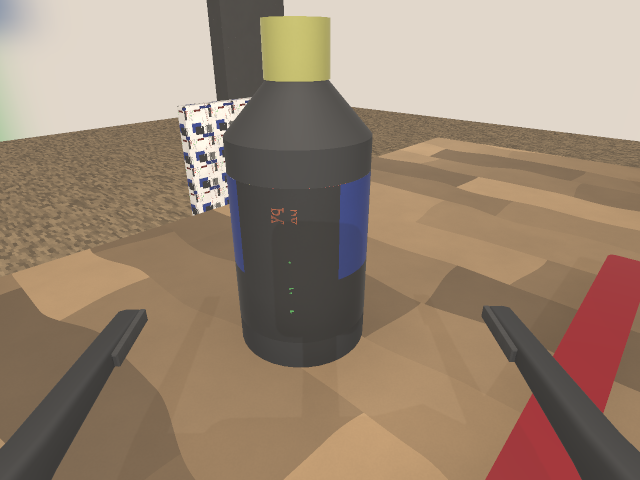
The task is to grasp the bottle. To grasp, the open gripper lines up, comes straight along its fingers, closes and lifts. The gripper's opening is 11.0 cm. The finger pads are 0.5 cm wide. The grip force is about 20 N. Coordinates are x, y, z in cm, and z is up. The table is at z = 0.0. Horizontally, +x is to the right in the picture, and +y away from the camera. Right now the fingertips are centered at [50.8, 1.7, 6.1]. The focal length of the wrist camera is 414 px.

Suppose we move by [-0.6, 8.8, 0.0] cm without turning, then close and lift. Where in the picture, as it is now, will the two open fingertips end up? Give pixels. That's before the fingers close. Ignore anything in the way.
[199, 212] and [411, 211]

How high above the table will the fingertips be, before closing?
6.2 cm

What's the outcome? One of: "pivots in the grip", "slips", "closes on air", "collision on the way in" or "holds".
holds
